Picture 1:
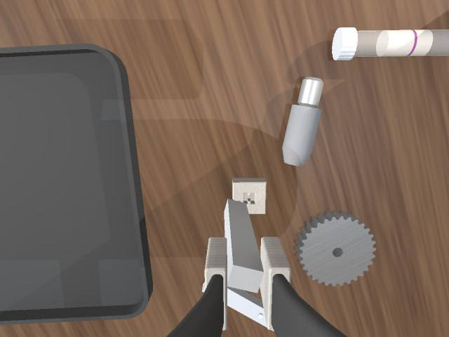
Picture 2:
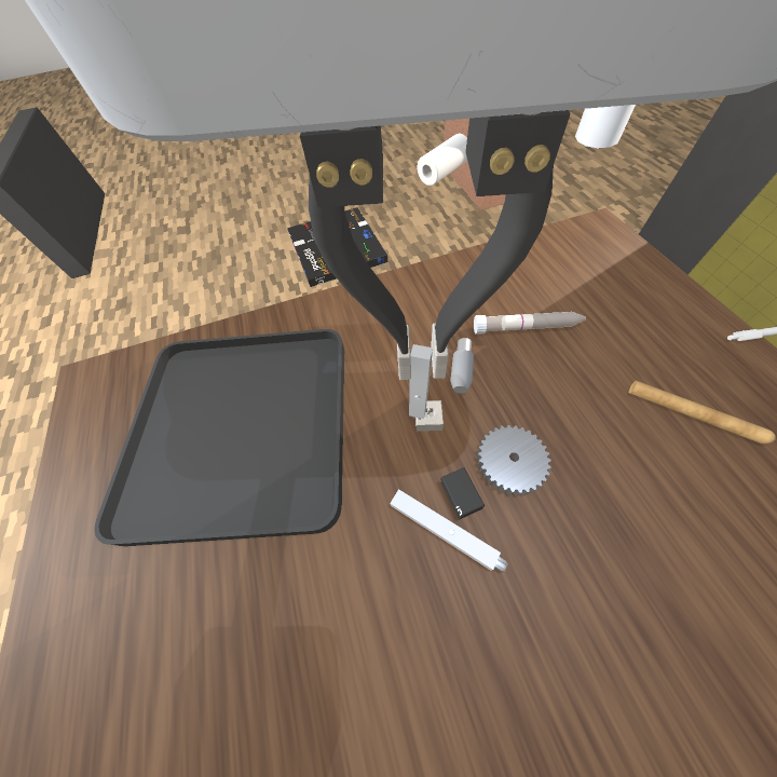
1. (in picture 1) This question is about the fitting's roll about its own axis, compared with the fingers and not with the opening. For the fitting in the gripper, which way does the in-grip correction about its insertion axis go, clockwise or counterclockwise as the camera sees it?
counterclockwise
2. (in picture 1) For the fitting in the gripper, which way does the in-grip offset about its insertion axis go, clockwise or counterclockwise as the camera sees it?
clockwise
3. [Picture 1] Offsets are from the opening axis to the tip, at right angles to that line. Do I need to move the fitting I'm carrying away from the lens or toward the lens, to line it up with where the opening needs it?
I need to move it toward the lens.
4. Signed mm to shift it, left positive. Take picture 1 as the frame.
-8 mm
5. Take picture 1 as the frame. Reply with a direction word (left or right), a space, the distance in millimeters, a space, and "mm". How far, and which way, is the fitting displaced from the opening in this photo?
left 8 mm
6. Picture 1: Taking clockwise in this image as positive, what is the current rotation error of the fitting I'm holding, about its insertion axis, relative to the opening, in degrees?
+15°
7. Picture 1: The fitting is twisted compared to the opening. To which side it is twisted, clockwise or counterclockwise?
Clockwise
